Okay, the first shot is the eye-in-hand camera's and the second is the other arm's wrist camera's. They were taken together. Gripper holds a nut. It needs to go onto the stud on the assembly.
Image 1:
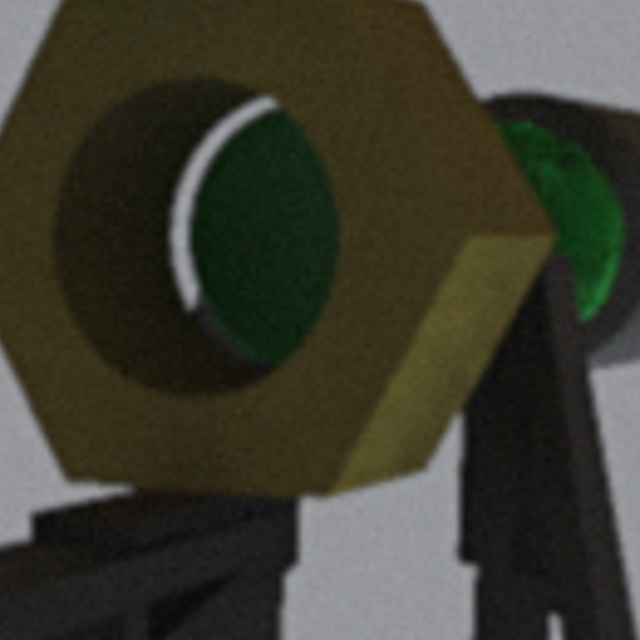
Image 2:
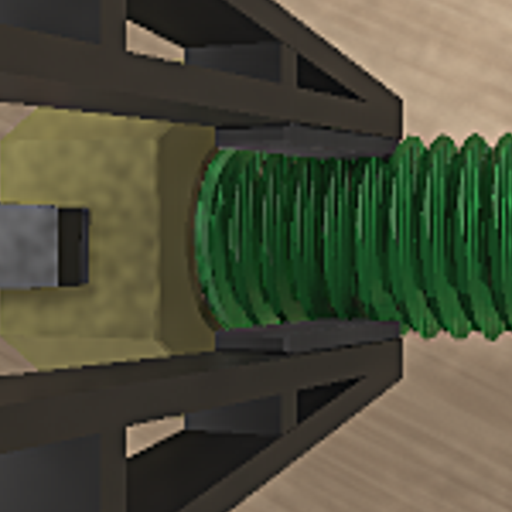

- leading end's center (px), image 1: [301, 236]
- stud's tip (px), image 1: [304, 235]
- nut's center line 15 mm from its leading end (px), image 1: [222, 237]
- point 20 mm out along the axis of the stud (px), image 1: [195, 235]
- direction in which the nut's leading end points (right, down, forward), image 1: [0.47, -0.01, 0.88]
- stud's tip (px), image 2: [233, 237]
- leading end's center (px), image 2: [231, 238]
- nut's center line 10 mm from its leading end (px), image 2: [158, 238]
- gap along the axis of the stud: 0.2 mm
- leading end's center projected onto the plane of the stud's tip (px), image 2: [233, 238]
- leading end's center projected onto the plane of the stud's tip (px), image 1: [302, 236]
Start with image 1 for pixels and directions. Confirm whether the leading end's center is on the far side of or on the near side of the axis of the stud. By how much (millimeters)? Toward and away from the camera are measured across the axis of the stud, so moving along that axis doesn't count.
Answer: 0.2 mm to the far side
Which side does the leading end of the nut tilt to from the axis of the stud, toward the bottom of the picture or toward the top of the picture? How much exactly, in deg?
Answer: 0°
